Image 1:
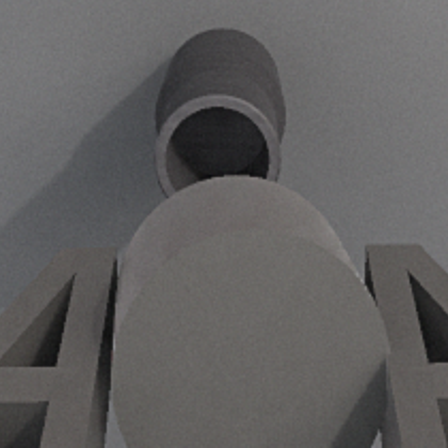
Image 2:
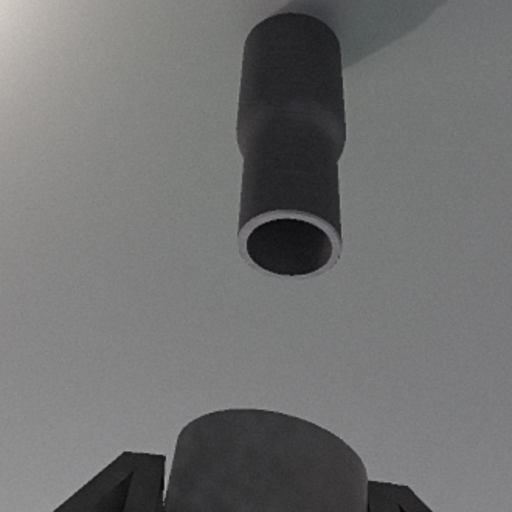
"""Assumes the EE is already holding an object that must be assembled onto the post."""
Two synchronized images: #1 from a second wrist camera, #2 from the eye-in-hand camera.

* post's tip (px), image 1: (217, 159)
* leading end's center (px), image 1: (234, 294)
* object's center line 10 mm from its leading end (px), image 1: (245, 342)
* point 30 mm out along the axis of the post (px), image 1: (211, 250)
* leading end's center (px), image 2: (269, 461)
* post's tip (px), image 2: (289, 247)
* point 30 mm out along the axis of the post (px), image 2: (285, 474)
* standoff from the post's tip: 30.6 mm
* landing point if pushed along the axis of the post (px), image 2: (276, 229)
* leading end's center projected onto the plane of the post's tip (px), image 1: (234, 191)
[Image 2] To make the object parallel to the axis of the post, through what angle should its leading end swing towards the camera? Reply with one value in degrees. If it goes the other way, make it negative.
-1
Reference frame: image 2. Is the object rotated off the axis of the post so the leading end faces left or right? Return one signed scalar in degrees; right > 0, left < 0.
5
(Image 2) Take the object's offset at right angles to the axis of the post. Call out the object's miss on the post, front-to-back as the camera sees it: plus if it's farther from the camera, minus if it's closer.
-3.5 mm
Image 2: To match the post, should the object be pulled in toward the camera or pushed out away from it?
Pushed out
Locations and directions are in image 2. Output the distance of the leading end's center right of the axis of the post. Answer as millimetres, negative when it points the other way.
-1.6
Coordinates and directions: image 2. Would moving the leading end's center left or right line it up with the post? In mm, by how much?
1.6 mm right
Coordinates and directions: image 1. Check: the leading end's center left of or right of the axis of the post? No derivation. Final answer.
right
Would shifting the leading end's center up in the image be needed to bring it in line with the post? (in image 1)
yes
